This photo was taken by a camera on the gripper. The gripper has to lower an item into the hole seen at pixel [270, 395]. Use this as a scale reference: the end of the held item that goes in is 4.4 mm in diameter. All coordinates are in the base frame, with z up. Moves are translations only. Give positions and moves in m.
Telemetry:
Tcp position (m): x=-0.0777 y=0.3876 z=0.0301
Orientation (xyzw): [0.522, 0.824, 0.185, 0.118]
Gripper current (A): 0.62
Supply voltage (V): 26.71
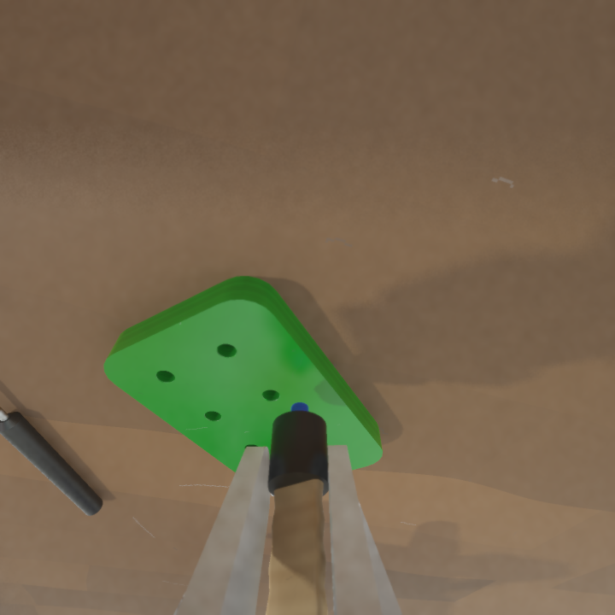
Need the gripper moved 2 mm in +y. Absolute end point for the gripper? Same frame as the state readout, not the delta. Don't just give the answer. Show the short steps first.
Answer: Now at x=-0.0777 y=0.3876 z=0.0301
Move by x=0.0000 y=0.0020 z=0.0000
x: -0.0777 + 0.0000 = -0.0777
y: 0.3876 + 0.0020 = 0.3896
z: 0.0301 + 0.0000 = 0.0301
=> x=-0.0777 y=0.3896 z=0.0301
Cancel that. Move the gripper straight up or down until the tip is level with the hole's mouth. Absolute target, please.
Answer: x=-0.0777 y=0.3876 z=0.0239
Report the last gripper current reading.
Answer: 0.62 A
